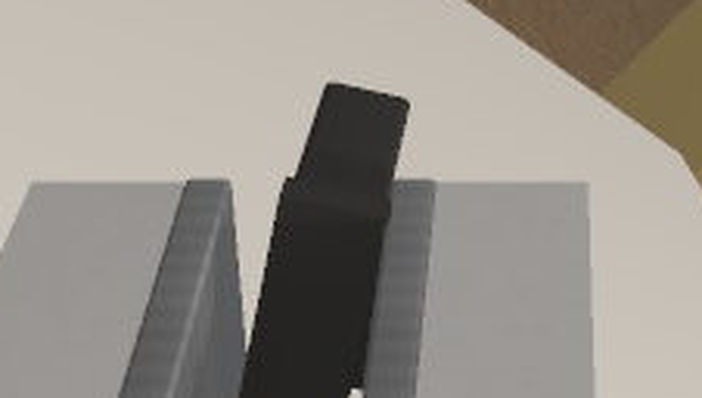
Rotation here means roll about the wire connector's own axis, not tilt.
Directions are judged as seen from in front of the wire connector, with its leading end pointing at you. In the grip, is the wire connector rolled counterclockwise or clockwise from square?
counterclockwise

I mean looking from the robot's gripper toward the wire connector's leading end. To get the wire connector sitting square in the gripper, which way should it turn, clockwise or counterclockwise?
counterclockwise

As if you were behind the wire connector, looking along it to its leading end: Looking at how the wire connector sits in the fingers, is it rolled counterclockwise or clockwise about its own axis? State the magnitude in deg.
clockwise, 13 deg
